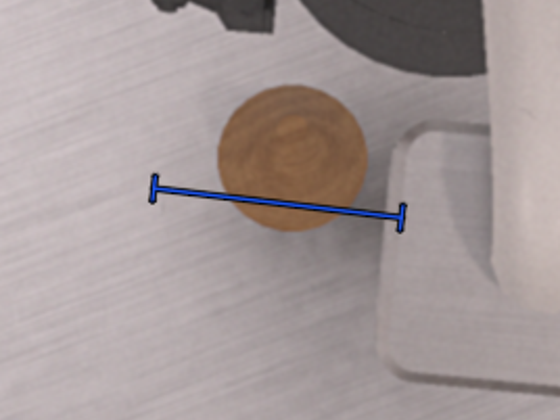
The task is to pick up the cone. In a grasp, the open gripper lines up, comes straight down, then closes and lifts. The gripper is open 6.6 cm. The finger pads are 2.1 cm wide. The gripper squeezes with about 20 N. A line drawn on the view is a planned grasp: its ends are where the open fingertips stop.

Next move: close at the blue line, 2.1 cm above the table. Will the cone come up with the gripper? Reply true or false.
false
